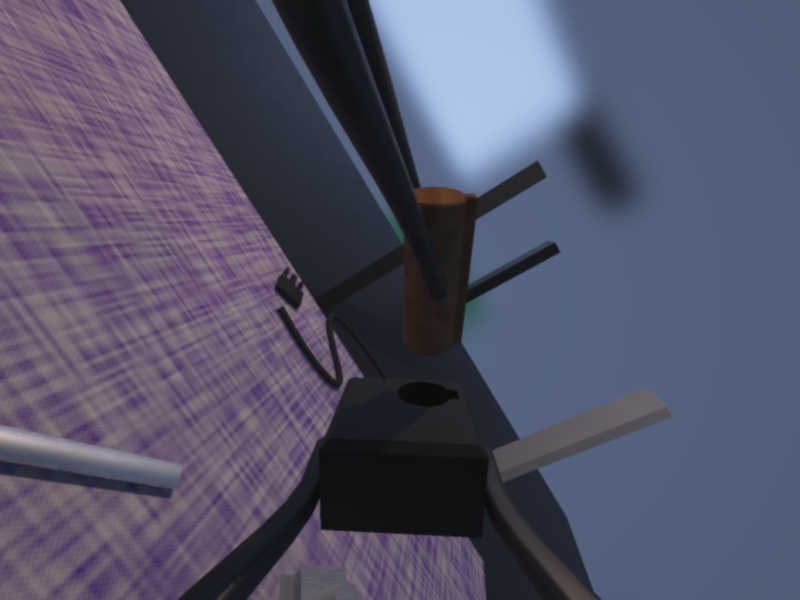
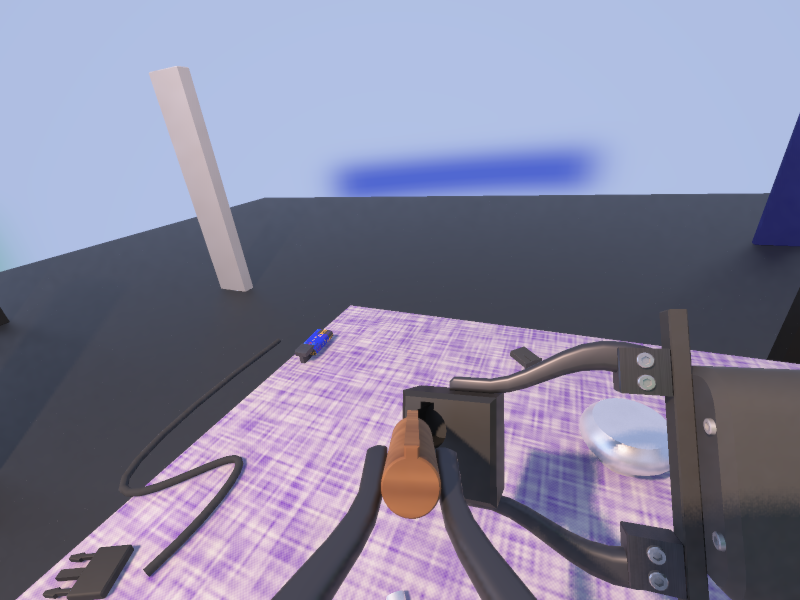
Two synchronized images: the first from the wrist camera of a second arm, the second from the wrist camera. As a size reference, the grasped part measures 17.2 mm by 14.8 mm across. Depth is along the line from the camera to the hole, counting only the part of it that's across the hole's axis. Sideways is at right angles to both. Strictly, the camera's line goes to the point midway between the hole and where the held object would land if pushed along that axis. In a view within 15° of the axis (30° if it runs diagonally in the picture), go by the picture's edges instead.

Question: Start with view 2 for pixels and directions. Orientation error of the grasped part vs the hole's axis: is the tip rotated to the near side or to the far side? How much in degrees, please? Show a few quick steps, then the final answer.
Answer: Tip at [411, 437]
30 mm back along its center line: [411, 466]
If it were straight, that would be at [373, 460]
The difference has a component of 27.1 px to the near side
At about 3.1 px/mm, that's 27.1 / 3.1 = 8.7 mm
Its tail end leans asin(8.7 / 30) = 17° that way, so its tip points to the far side
So: 17° to the far side
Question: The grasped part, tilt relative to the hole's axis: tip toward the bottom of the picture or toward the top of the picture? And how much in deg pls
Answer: 13° up
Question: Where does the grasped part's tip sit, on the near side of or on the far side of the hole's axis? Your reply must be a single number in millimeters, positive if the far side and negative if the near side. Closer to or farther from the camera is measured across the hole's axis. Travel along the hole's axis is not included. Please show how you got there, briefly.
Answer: View 2: tip at [411, 437], hole at [426, 428]
View 1: tip at [428, 340], hole at [424, 393]
Let g be the gap along the axis, d the offset away from view 2's camera, and s the offset downward in view 2
s ≈ -0.1 mm
In view 2 it looks 6.2 mm out along the axis: 0.39 g + 0.92 d = 6.2
In view 1 it looks 15.6 mm out along the axis: 0.89 g + 0.35 d - 0.27 s = 15.6
Solving: g = 17.8 mm, d = -0.8 mm
So: -0.8
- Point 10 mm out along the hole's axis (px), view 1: [425, 363]
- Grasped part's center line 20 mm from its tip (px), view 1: [430, 283]
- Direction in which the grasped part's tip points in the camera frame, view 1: [0.00, 0.84, 0.55]
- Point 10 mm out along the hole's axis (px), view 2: [418, 433]
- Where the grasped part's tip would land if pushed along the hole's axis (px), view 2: [427, 427]
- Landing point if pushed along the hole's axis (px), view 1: [425, 393]
